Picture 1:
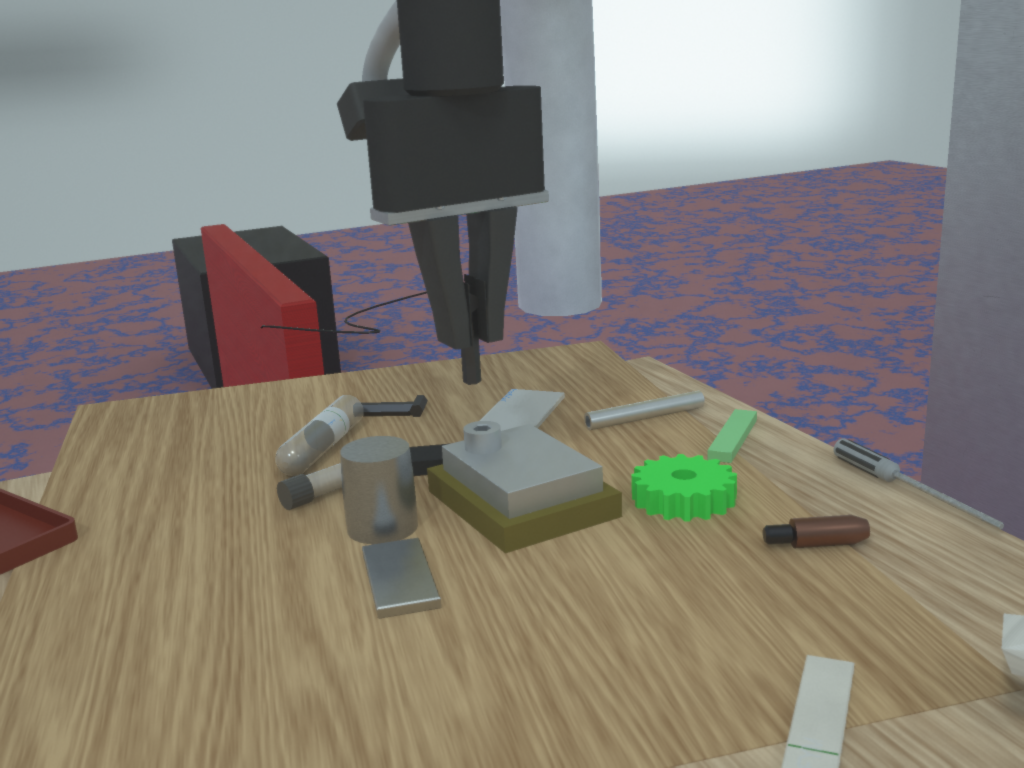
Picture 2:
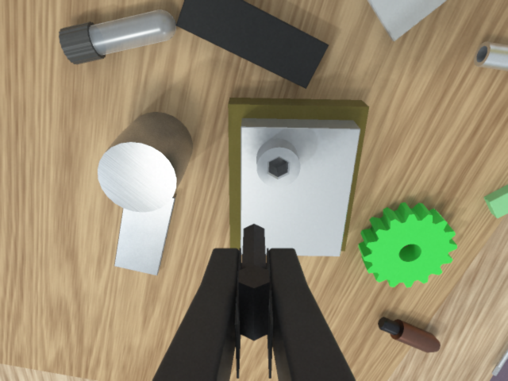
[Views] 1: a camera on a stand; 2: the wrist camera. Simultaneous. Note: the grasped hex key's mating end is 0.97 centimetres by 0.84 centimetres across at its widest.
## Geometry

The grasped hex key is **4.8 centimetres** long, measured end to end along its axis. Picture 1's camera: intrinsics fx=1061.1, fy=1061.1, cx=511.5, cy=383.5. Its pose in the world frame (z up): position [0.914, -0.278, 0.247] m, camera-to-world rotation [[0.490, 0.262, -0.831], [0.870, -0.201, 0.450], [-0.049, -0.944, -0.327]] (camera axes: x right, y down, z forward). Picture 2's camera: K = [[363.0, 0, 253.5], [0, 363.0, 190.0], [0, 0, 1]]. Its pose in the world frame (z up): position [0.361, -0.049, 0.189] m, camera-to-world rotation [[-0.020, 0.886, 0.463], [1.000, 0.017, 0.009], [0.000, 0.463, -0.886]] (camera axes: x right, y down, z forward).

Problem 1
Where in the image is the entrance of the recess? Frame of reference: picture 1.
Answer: [481, 427]

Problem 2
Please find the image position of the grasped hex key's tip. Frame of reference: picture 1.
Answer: [472, 382]

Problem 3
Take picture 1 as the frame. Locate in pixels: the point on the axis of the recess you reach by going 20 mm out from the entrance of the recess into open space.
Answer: [479, 393]

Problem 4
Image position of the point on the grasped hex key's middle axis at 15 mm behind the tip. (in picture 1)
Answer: [470, 355]

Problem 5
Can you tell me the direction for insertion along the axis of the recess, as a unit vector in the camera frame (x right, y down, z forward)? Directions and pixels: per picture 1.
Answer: [0.05, 0.94, 0.33]

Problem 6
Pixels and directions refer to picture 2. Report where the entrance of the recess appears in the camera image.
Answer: [278, 167]

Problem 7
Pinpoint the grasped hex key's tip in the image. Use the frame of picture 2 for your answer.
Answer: [254, 232]

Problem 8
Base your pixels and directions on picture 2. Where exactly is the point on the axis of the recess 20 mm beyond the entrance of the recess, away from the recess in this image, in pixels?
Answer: [281, 187]

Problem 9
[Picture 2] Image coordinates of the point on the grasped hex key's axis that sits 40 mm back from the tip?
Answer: [254, 307]

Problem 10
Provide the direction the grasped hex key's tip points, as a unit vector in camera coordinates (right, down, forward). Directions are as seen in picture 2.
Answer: [0.00, -0.46, 0.89]

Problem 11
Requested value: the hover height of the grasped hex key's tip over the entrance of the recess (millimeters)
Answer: 32.5 mm

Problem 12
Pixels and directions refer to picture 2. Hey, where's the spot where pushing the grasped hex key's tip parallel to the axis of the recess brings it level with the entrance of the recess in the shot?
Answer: [254, 194]

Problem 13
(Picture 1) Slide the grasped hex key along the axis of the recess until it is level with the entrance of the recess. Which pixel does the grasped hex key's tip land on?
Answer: [476, 440]

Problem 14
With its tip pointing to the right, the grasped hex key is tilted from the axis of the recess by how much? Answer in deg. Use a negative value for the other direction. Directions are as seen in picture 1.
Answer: 0

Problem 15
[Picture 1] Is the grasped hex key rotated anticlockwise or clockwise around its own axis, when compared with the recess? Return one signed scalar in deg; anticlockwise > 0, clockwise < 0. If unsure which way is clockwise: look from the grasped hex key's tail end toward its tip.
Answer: 1

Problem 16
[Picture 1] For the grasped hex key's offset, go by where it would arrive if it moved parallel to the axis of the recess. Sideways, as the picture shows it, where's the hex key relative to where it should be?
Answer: Too far left

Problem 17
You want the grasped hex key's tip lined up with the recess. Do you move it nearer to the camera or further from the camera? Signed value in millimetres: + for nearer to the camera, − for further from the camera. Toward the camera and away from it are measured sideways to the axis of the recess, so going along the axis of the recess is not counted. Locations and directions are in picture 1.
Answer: -17.7

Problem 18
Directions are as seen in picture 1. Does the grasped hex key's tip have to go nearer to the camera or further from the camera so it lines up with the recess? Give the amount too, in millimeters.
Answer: further, 17.7 mm
